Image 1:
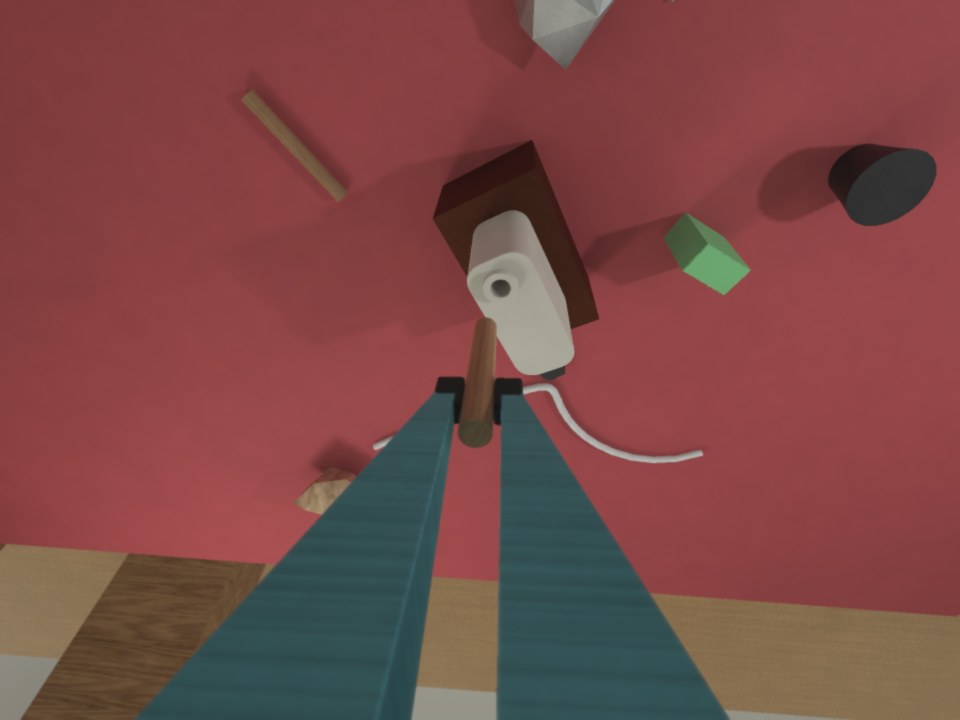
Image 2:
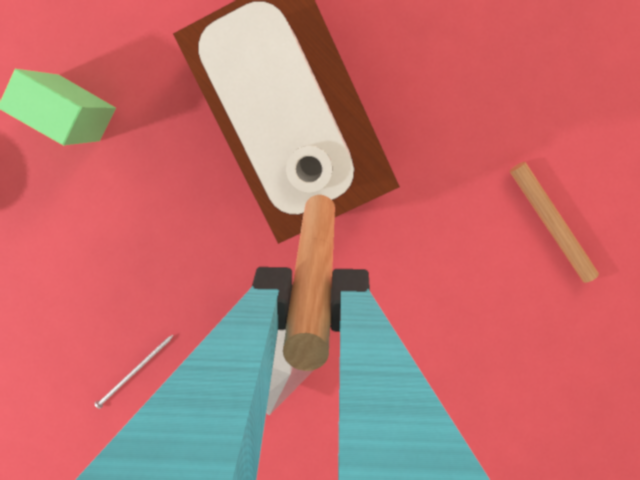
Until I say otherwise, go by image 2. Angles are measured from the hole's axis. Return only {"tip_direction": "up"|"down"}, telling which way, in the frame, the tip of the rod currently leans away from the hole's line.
{"tip_direction": "up"}
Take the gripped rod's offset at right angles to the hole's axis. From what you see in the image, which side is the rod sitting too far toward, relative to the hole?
The right
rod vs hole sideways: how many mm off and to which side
5 mm, right
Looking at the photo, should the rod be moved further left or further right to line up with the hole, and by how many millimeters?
Further left, 5 mm
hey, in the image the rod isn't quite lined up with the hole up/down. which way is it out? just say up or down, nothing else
down
